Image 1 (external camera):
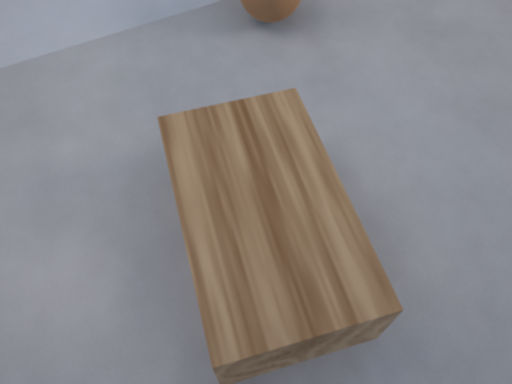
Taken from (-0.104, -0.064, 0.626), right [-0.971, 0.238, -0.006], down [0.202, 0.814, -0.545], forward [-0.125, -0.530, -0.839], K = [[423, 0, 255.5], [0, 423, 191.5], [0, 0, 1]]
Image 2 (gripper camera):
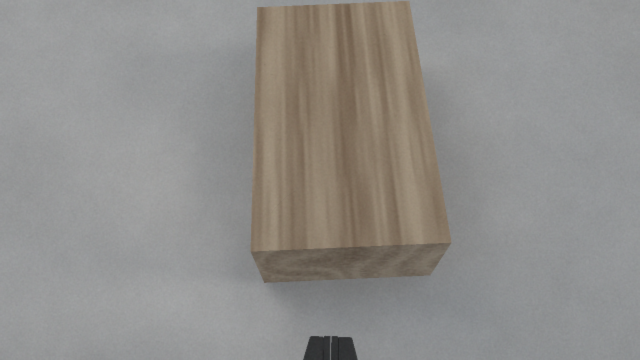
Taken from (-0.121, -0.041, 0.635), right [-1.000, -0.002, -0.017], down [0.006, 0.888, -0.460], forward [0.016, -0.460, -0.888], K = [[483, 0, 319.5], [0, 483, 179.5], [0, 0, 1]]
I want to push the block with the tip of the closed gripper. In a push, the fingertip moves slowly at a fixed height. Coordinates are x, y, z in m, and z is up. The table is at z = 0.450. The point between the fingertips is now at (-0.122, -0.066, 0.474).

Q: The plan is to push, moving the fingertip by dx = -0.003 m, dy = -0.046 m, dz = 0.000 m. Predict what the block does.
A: It slides along with almost no turn.
